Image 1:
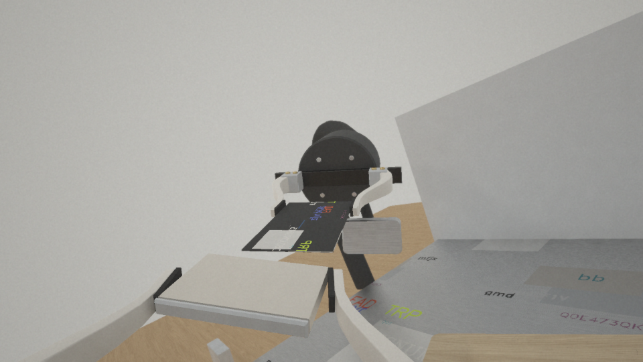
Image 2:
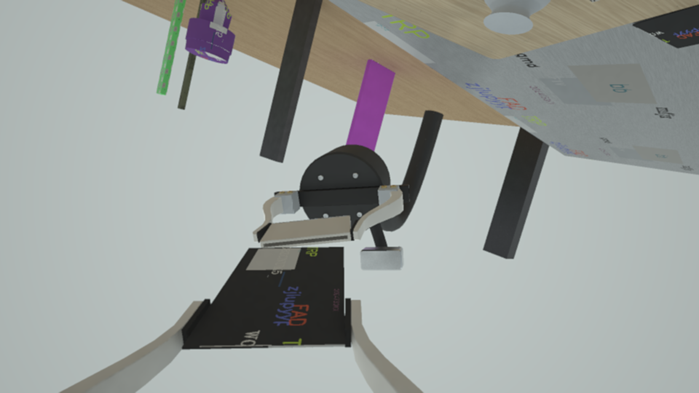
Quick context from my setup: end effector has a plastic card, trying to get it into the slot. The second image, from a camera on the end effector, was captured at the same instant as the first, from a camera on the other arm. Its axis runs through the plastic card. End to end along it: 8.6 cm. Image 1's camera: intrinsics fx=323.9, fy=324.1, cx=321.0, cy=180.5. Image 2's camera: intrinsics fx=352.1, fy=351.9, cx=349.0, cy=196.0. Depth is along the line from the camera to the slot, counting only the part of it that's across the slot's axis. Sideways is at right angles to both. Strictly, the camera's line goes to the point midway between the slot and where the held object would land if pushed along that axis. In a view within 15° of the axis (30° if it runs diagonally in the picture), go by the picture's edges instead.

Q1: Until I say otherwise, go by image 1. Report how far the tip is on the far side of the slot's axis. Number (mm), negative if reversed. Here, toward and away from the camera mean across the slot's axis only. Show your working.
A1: Image 1: tip at (285, 251), slot at (266, 265)
Image 2: tip at (296, 247), slot at (305, 241)
Let g be the gap along the axis, d the offset away from image 1's camera, and s the offset to the right in image 1
s ≈ 3.6 mm
In image 1 it looks 12.1 mm out along the axis: 0.6 g - 0.8 d + 0.02 s = 12.1
In image 2 it looks -3.6 mm across the axis (right is positive): -0.85 d + 0.53 s = -3.6
Solving: g = 28.7 mm, d = 6.5 mm
So: 6.5

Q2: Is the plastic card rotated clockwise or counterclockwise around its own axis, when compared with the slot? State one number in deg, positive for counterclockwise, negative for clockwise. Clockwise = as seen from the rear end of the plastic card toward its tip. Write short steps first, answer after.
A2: Across its tip, its midline runs from (243, 250) to (330, 252)
Matched to the slot, that would run from (243, 246) to (330, 256)
So it's rolled about 6° clockwise
So: -6

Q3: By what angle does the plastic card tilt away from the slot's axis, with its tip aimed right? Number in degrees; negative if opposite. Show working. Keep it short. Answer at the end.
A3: Tip at (285, 251)
50 mm back along its center line: (309, 218)
If it were straight, that would be at (308, 218)
The difference has a component of 0.8 px right
At about 1.43 px/mm, that's 0.8 / 1.43 = 0.6 mm
Its rear end leans asin(0.6 / 50) = 1° that way, so its tip points left
So: -1
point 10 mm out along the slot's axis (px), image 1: (274, 255)
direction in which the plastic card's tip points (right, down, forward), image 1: [-0.23, 0.26, -0.94]
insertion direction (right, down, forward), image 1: [-0.21, 0.26, -0.94]
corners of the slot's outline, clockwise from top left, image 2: (263, 243), (347, 235), (347, 238), (263, 247)
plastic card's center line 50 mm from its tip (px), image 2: (281, 292)
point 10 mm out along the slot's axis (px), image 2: (303, 247)
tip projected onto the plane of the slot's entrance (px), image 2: (302, 230)
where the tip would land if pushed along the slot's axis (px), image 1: (265, 279)
